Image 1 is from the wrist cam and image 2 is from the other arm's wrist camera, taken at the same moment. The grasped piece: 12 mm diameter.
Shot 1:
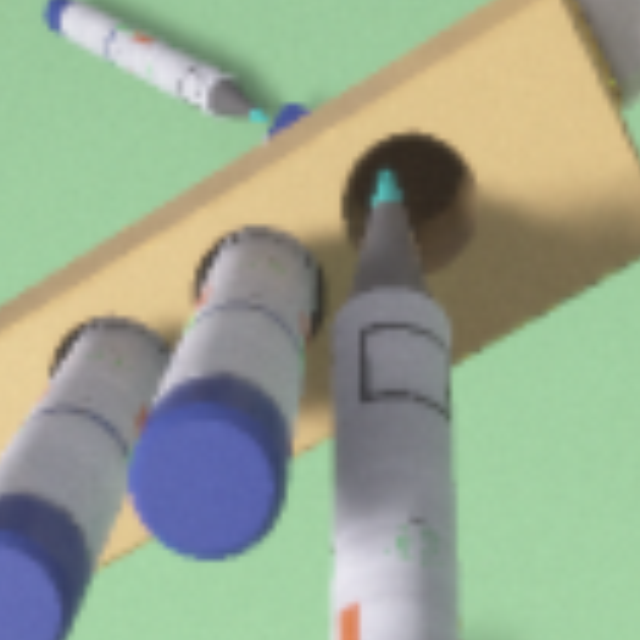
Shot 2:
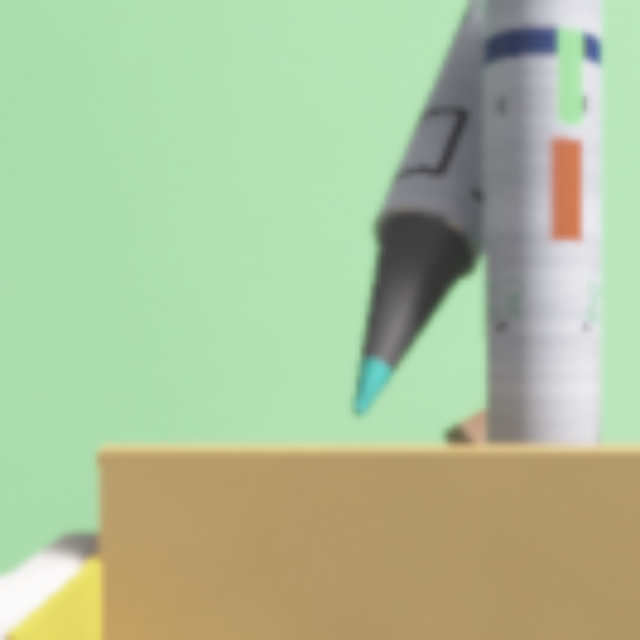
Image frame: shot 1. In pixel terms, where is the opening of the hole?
[410, 206]

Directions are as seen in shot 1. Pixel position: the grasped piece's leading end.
[387, 175]

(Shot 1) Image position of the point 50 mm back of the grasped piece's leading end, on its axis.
[394, 548]

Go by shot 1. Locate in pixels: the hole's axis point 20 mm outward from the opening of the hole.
[414, 233]

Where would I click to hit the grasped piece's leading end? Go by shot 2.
[358, 413]

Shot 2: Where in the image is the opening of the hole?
[358, 446]

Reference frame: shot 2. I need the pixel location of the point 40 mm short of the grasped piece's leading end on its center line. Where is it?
[472, 127]

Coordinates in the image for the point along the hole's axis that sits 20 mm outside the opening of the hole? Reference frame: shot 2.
[356, 252]

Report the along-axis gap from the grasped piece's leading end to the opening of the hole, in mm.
3 mm

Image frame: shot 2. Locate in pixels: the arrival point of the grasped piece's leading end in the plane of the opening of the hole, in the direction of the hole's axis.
[358, 445]

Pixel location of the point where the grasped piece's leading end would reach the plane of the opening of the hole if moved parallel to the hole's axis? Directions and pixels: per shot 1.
[387, 172]

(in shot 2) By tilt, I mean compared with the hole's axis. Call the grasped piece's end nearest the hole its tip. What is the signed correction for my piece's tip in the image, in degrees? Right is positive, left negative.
19°

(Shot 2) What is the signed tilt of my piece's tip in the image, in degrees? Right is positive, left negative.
-19°

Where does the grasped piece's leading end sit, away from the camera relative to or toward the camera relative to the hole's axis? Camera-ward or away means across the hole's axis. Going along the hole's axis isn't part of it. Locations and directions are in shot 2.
toward

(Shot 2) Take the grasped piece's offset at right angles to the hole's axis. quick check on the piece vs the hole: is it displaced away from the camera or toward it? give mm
toward the camera, 4 mm

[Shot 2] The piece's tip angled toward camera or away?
toward

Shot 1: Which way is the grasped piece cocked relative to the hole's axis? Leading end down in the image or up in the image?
up

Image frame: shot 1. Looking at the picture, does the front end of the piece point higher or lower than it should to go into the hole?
higher
